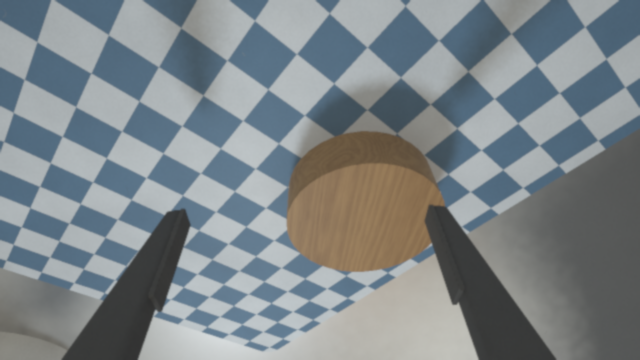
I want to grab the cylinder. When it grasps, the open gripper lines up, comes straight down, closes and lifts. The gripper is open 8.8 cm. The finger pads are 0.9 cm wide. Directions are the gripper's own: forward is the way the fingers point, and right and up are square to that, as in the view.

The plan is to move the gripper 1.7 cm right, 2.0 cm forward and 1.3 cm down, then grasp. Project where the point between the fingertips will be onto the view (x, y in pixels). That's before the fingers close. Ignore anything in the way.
[348, 200]

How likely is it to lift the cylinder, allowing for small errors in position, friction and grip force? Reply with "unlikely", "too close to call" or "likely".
likely

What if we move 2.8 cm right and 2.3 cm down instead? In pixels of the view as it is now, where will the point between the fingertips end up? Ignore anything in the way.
[376, 252]

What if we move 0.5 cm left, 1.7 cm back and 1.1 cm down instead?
[294, 271]
